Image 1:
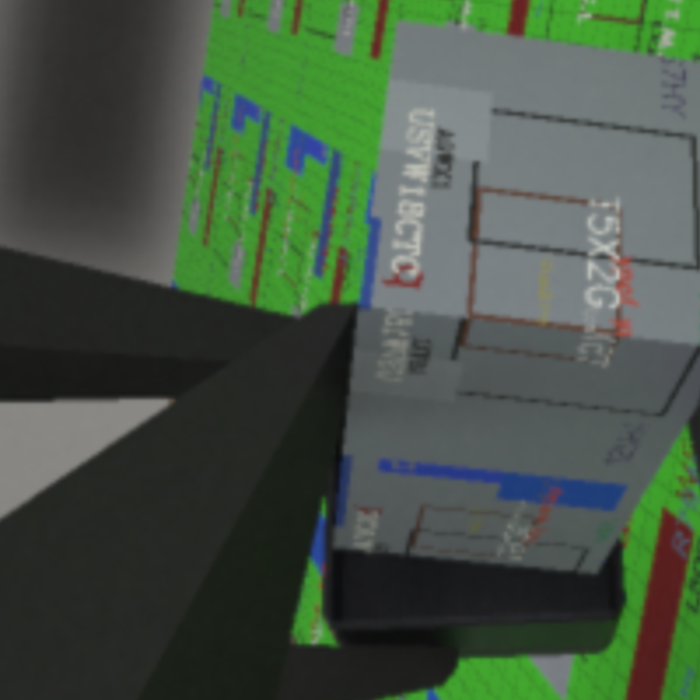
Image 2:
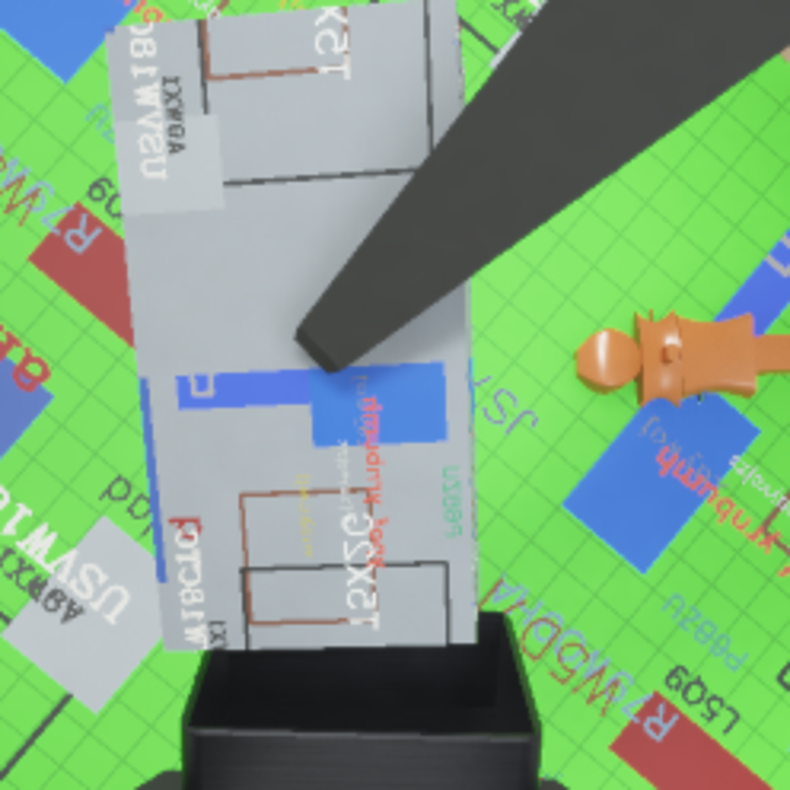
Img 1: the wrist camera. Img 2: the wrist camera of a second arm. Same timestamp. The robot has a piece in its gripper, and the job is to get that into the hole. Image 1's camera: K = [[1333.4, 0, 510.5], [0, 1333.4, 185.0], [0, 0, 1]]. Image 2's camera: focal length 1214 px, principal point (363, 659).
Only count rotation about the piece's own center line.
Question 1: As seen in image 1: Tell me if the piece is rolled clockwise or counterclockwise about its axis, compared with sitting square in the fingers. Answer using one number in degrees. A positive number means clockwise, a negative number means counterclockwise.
2
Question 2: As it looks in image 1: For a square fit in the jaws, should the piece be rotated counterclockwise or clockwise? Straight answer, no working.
counterclockwise
